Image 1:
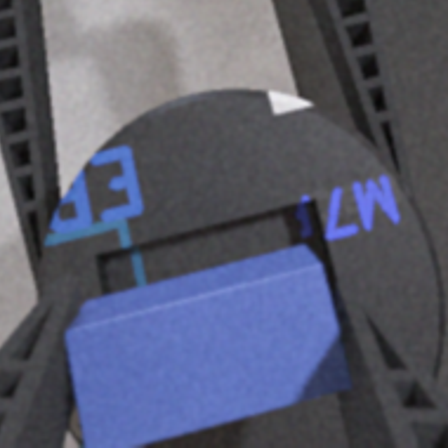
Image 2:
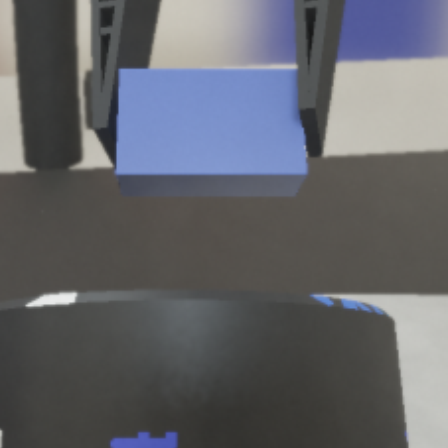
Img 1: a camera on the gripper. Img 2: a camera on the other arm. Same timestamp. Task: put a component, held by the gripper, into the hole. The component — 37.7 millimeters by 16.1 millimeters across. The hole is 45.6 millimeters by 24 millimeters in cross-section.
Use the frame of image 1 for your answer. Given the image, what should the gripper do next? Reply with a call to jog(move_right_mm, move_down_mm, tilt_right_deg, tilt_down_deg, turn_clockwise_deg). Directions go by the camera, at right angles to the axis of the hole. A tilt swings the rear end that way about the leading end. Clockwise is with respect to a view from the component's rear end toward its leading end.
jog(2.5, -0.9, 0, 0, 0)
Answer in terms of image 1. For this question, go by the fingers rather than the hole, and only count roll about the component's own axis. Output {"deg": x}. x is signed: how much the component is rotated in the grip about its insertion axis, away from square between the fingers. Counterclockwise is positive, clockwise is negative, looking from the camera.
{"deg": 15}
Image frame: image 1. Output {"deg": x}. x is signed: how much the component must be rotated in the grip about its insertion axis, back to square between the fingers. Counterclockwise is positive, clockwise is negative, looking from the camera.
{"deg": -15}
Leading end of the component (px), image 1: (207, 324)
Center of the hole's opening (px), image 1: (220, 290)
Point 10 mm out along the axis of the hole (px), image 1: (221, 299)
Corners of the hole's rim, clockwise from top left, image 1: (94, 255), (315, 197), (350, 326), (119, 387)
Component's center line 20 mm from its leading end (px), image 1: (207, 353)
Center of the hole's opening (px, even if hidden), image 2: (198, 316)
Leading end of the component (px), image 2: (209, 186)
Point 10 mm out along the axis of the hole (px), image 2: (198, 265)
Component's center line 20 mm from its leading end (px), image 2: (208, 98)
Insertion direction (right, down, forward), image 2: [0.00, 0.93, -0.37]
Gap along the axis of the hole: 26.4 mm
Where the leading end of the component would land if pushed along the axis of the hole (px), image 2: (212, 317)
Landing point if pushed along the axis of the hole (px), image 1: (207, 295)
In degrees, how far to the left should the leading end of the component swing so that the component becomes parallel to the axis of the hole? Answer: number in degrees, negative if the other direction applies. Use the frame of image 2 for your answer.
0
